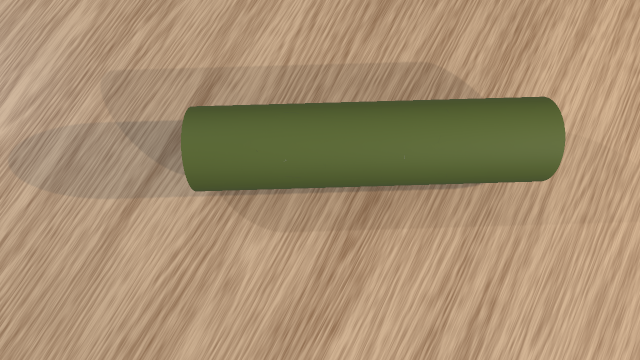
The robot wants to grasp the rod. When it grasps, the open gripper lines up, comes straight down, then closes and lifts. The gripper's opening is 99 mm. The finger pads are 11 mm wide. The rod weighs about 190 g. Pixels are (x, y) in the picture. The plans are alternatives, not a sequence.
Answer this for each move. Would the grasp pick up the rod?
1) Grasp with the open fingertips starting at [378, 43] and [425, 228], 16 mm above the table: Yes
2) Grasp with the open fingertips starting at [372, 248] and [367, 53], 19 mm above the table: Yes
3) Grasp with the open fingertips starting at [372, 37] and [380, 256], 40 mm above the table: No
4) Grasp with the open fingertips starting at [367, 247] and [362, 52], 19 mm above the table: Yes
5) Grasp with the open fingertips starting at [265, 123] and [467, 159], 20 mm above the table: No
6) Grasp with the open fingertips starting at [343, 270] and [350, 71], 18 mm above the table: Yes
